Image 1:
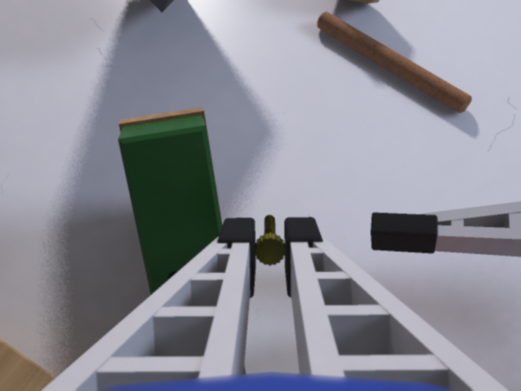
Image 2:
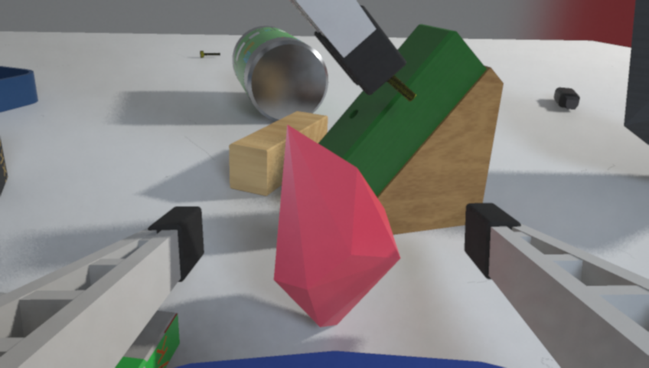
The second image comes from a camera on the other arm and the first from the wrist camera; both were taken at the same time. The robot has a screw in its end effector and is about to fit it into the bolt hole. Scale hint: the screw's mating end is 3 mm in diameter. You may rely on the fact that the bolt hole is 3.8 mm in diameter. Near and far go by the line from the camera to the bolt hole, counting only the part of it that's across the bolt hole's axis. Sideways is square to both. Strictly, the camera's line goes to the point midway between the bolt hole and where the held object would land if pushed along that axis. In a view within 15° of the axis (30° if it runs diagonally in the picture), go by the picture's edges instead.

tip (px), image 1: (269, 219)
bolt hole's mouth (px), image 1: (174, 278)
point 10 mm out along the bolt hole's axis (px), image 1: (175, 294)
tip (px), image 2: (412, 97)
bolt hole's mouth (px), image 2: (353, 113)
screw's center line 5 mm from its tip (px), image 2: (400, 87)
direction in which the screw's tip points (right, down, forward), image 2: [0.76, 0.57, 0.33]
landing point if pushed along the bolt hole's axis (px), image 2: (418, 103)
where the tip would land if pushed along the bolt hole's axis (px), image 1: (267, 216)

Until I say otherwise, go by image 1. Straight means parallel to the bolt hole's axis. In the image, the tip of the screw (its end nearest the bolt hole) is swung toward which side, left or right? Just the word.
right

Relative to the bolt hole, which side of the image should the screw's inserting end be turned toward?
Left

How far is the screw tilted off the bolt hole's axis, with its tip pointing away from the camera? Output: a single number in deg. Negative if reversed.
-1

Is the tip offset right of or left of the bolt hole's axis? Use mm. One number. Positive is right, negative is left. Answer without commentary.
29

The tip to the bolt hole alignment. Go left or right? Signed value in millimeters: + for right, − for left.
-29

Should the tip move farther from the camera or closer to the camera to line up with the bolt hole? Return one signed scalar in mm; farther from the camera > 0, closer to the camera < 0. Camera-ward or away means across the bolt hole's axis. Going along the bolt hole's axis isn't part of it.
10
